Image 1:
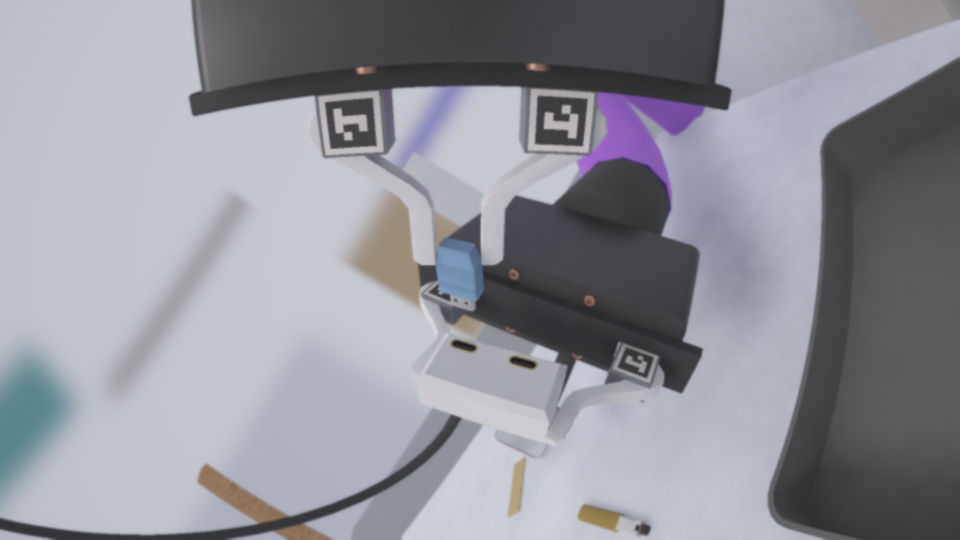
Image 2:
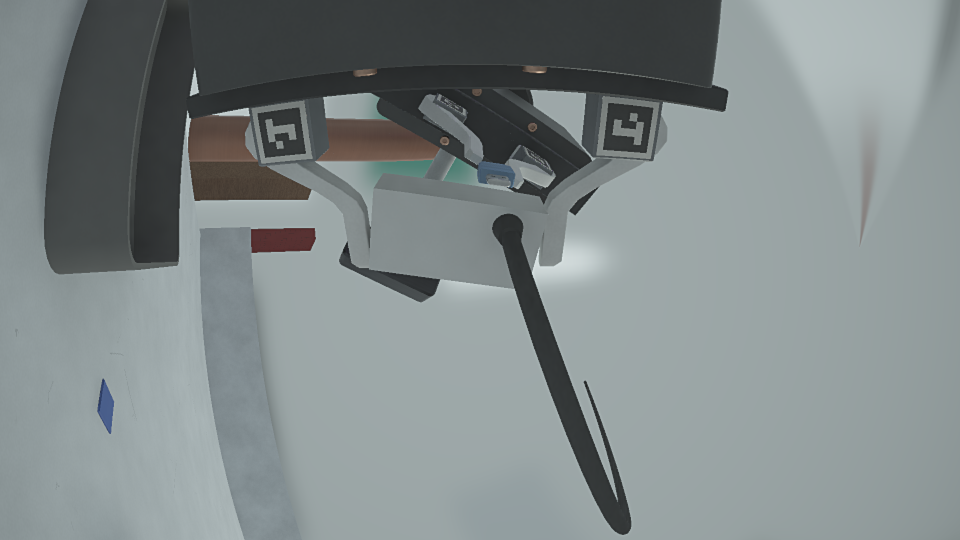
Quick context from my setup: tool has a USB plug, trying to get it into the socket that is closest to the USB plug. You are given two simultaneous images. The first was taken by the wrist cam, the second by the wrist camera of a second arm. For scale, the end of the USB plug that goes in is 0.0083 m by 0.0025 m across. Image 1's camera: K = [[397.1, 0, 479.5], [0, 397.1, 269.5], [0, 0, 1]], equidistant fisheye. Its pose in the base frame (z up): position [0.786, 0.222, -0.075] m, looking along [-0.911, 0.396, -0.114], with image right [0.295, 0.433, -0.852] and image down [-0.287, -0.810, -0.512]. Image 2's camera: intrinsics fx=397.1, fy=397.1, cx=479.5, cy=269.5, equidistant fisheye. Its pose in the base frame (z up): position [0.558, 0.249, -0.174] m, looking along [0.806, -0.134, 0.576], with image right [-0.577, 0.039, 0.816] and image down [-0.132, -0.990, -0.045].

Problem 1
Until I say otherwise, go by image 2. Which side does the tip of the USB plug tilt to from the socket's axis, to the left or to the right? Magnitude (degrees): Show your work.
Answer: Tip at (498, 182)
20 mm back along its center line: (494, 170)
If it were straight, that would be at (494, 166)
The difference has a component of 1.7 px to the left
At about 2.58 px/mm, that's 1.7 / 2.58 = 0.7 mm
Its back end leans asin(0.7 / 20) = 2° that way, so its tip points to the right
Answer: Right, 2 degrees

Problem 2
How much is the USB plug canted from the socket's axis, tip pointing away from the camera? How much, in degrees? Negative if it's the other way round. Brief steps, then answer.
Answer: Tip at (498, 182)
20 mm back along its center line: (494, 170)
If it were straight, that would be at (494, 166)
The difference has a component of 3.7 px further from the camera
At about 2.45 px/mm, that's 3.7 / 2.45 = 1.5 mm
Its back end leans asin(1.5 / 20) = 4° that way, so its tip points nearer to the camera
Answer: -4

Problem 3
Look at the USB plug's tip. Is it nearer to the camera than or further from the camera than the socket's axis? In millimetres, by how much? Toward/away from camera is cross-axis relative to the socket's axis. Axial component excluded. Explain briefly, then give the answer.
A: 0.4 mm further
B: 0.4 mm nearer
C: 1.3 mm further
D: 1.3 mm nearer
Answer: Image 2: tip at (498, 182), socket at (502, 205)
Image 1: tip at (463, 306), socket at (464, 345)
Let g be the gap along the axis, d the offset away from image 2's camera, and s the offset to the right in image 2
s ≈ 0.6 mm
In image 2 it looks 8.0 mm out along the axis: 0.38 g - 0.93 d + 0.01 s = 8.0
In image 1 it looks 12.8 mm out along the axis: 0.66 g - 0.48 d + 0.58 s = 12.8
Solving: g = 17.9 mm, d = -1.3 mm
Answer: D

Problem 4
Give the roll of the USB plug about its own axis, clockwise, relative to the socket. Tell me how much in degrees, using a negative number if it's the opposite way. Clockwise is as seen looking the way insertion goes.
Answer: 1

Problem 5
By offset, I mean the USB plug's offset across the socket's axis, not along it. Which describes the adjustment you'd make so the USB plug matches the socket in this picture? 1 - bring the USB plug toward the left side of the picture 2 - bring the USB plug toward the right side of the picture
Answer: 1

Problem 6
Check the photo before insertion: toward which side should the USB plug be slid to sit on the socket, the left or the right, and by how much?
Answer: The left, 0.6 mm

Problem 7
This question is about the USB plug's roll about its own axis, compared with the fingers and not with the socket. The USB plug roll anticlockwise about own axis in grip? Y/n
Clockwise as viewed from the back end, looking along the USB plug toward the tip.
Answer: No
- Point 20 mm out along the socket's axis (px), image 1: (461, 304)
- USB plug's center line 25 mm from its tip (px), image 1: (456, 245)
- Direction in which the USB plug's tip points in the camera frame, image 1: [0.05, 0.74, 0.67]
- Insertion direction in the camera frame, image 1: [0.02, 0.79, 0.61]
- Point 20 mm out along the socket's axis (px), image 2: (497, 184)
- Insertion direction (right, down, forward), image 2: [0.04, 0.51, -0.86]
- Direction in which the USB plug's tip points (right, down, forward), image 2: [0.05, 0.44, -0.90]
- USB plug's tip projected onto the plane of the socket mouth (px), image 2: (503, 201)
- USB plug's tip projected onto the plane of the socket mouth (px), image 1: (465, 342)

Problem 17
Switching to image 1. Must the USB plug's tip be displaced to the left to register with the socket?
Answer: Yes

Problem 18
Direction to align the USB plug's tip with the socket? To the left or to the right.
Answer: Left
